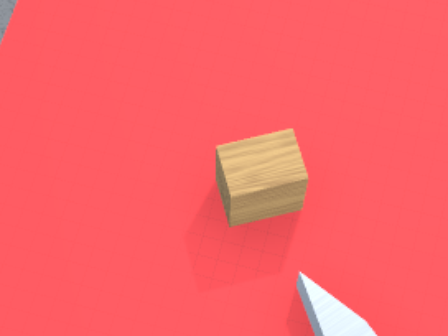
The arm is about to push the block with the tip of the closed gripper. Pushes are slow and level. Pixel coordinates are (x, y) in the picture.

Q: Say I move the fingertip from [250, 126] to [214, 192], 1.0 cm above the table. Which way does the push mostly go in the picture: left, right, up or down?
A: down

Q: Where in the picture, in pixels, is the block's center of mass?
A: [260, 178]

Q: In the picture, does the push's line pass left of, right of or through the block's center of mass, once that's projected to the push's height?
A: Left of it

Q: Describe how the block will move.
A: It slides, and turns counterclockwise by about 25° (seen from above).
